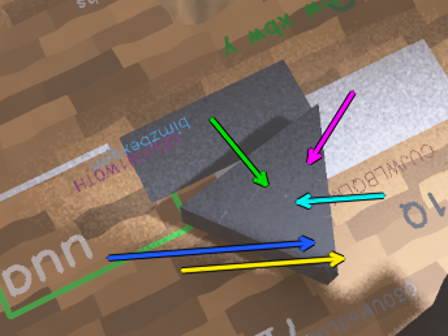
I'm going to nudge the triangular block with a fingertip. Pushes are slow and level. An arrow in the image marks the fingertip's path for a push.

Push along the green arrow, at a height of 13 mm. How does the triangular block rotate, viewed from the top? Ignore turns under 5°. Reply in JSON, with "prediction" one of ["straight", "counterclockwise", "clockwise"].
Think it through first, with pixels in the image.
The push goes from (212, 119) to (265, 184).
In the image, it goes mostly down.
The center of mass is at (275, 202).
The push's line passes through the center of mass.
Pushing down, through the center of mass, slides it with almost no turn.
Answer: {"prediction": "straight"}
